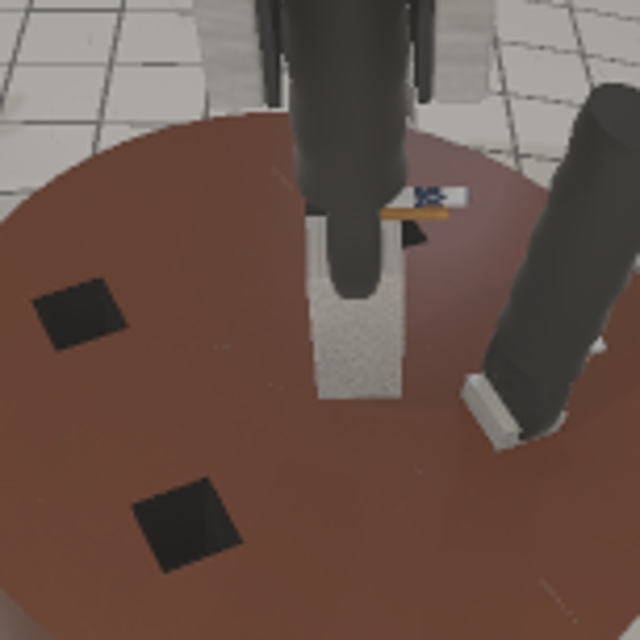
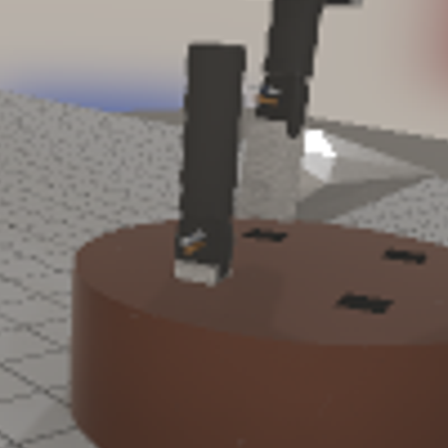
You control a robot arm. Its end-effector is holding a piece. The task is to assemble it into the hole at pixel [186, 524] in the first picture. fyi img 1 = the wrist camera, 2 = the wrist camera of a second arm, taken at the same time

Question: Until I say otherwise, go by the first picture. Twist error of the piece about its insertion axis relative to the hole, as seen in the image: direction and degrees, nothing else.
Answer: clockwise 26°
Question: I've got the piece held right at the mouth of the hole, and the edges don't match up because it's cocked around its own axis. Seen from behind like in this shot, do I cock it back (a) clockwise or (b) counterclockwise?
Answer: b
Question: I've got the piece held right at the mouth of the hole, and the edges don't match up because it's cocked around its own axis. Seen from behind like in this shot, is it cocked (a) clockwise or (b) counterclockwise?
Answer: a
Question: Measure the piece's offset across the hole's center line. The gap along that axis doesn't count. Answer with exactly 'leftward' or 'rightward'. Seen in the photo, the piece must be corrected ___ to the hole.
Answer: leftward
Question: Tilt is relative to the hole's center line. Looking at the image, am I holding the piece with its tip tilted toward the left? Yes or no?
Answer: No
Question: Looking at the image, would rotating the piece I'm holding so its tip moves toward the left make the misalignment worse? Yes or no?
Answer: No
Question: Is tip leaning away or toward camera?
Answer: away
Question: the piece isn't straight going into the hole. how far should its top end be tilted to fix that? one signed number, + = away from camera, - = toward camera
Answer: +4°
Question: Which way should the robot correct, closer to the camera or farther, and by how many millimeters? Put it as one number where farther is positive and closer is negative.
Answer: -16.9 mm
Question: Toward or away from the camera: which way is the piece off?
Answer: Away from the camera
